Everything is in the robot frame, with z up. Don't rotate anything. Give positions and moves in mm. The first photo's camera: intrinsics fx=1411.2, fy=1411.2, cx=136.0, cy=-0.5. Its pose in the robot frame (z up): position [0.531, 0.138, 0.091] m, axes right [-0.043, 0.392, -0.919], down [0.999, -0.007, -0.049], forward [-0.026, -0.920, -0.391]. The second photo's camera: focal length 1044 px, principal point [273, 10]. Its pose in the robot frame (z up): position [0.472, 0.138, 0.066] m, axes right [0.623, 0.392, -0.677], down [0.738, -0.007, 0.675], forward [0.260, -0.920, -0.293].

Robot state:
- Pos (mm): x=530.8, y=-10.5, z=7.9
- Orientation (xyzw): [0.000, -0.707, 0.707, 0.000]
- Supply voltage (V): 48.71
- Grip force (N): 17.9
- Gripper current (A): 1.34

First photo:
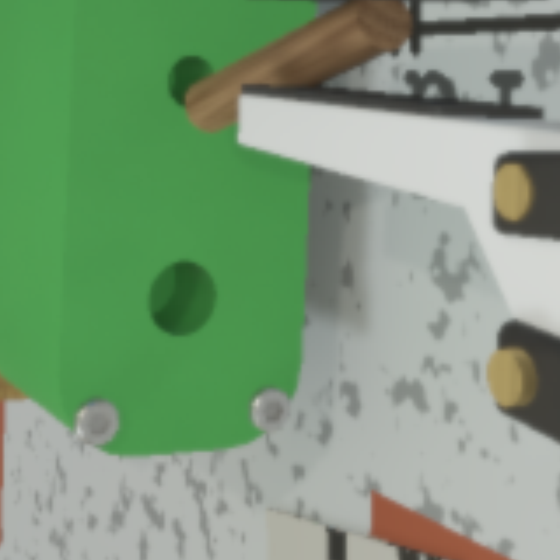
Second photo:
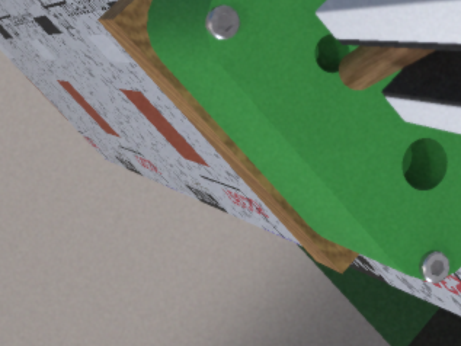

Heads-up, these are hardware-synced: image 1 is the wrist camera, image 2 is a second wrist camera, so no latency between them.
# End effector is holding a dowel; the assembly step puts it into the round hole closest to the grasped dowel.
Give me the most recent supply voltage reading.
48.71 V
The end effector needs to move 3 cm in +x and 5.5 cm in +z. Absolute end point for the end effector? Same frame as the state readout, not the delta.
x=560.8, y=-10.5, z=62.9
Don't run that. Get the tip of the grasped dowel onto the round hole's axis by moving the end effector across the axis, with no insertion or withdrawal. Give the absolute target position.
x=527.9, y=-10.5, z=6.6
